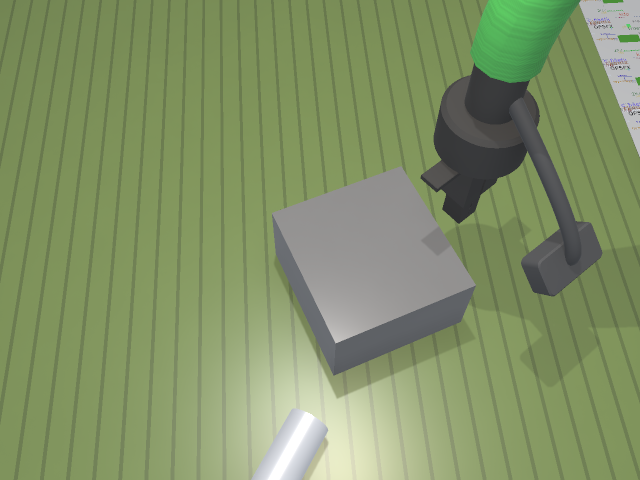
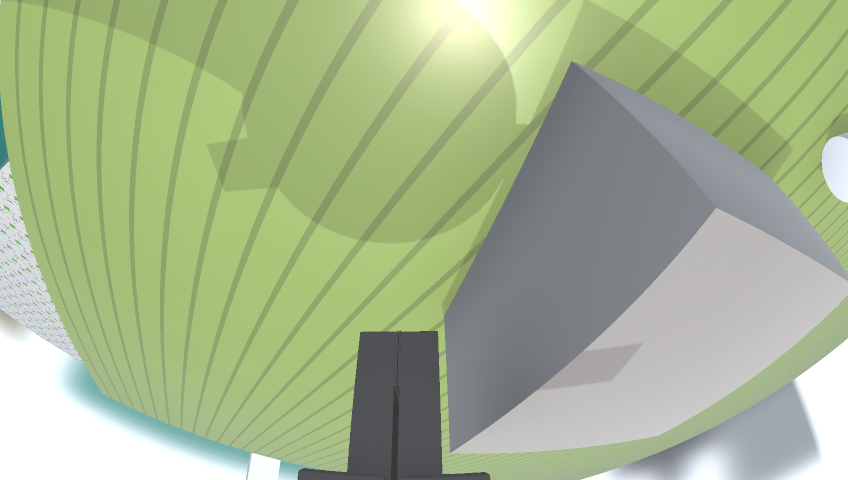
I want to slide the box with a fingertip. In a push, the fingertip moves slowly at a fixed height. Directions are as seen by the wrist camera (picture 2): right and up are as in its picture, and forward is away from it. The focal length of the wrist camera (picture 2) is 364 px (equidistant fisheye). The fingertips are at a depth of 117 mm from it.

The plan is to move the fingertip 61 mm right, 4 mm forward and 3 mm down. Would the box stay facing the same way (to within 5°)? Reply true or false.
true
